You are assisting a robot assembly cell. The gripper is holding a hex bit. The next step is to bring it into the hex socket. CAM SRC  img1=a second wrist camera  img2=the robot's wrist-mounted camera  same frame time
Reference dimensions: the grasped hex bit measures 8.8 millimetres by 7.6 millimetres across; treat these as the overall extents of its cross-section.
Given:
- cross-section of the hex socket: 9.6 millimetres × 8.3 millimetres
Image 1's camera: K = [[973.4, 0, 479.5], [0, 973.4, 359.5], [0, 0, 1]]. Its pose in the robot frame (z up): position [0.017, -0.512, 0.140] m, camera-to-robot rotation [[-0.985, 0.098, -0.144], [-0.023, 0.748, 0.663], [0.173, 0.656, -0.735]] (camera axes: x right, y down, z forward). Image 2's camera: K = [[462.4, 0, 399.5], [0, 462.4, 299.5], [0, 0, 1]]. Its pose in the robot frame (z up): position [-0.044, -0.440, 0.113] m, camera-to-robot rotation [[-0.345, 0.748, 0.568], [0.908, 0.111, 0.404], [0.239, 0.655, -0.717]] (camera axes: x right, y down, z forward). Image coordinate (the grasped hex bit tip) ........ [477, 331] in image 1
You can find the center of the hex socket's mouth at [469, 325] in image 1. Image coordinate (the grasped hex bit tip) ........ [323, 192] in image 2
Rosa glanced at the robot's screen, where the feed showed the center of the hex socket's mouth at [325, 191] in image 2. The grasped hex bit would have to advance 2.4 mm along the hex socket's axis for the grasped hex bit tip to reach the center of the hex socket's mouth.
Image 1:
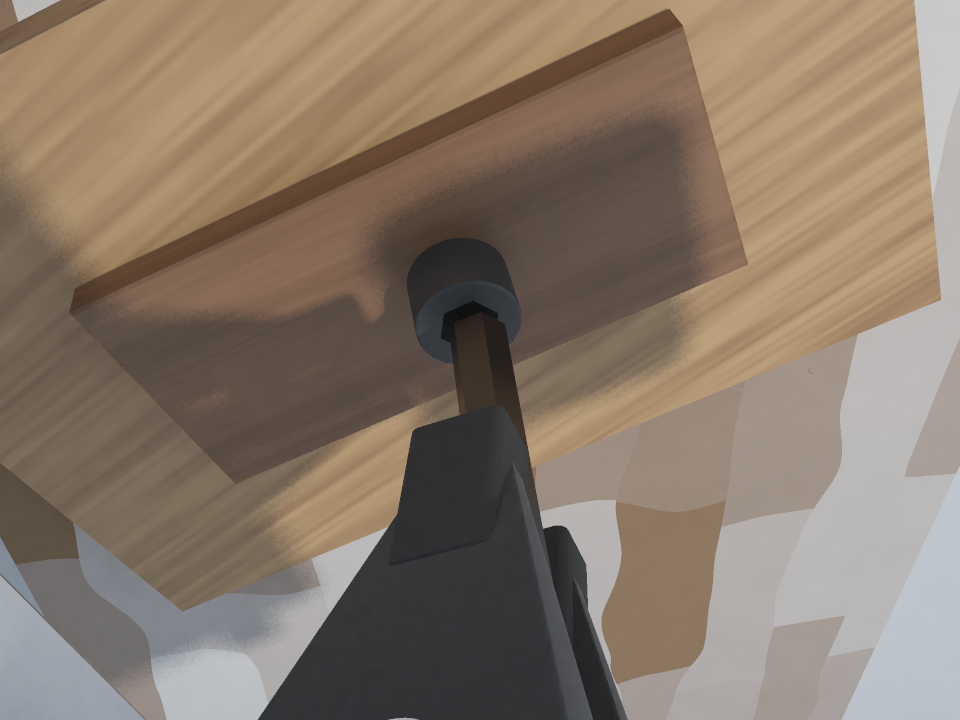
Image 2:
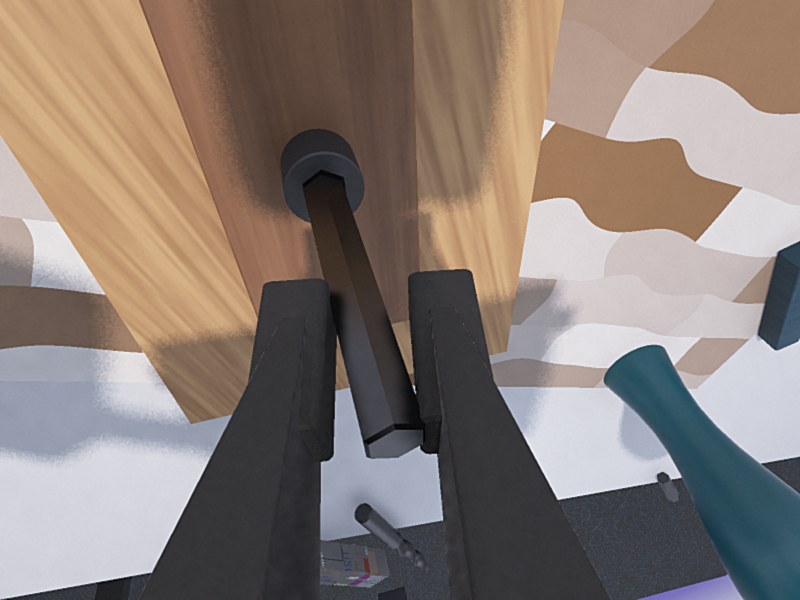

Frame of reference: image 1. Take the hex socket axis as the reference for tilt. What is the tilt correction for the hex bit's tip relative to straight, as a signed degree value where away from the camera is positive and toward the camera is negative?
+2.5°
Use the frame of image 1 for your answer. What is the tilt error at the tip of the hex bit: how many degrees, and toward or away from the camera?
2.5° toward the camera
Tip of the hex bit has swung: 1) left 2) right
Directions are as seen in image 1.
2
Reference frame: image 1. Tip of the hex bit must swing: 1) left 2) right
1
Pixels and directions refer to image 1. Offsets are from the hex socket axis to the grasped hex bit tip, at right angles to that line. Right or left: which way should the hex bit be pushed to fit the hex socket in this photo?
It should be pushed to the left.
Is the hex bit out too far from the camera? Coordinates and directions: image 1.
No
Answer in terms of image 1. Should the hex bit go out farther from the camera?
Yes
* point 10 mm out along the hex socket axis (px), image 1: [480, 369]
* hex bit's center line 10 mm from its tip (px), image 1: [484, 379]
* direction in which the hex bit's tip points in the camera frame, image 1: [-0.11, -0.70, 0.70]
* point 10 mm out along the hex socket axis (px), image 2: [331, 217]
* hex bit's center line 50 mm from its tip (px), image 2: [387, 414]
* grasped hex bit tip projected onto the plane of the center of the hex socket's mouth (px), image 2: [322, 187]
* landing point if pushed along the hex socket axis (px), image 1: [474, 321]
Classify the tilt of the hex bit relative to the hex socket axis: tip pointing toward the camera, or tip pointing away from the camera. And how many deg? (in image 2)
toward, 4.8°
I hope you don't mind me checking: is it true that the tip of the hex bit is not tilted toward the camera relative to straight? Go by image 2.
No
